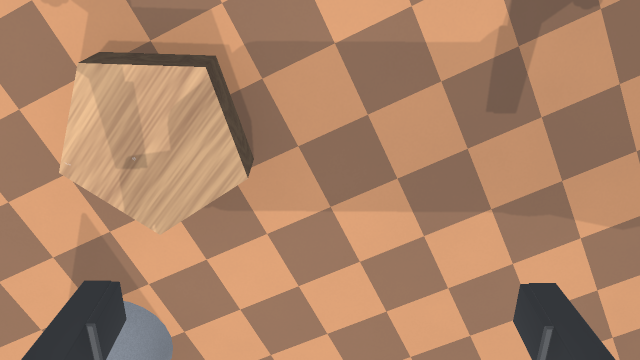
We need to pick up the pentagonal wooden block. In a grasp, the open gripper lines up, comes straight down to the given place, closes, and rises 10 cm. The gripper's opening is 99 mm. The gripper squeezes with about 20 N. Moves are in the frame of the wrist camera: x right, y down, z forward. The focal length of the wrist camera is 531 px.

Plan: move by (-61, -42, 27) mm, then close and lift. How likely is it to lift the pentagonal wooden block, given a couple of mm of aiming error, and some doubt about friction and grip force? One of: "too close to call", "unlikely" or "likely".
likely
